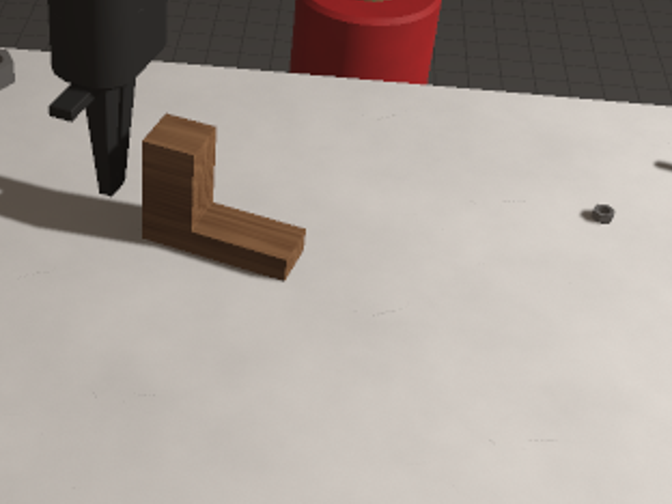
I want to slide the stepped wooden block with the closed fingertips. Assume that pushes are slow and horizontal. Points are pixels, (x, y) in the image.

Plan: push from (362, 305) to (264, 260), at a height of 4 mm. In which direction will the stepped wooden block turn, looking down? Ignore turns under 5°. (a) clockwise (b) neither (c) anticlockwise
b
